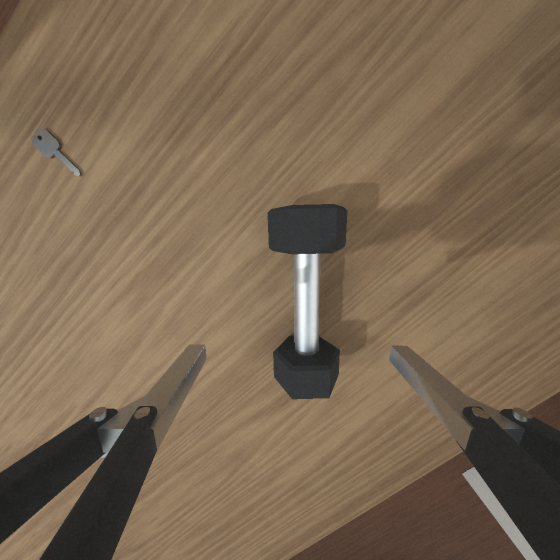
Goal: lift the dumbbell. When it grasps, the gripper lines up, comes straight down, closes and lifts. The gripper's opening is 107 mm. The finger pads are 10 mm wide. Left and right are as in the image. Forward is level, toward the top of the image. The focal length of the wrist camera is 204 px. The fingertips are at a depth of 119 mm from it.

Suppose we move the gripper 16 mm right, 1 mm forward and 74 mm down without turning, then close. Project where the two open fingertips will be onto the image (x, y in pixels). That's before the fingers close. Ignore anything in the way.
(250, 303) and (365, 304)

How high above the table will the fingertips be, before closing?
36 mm

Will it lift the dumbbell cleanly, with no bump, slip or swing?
No
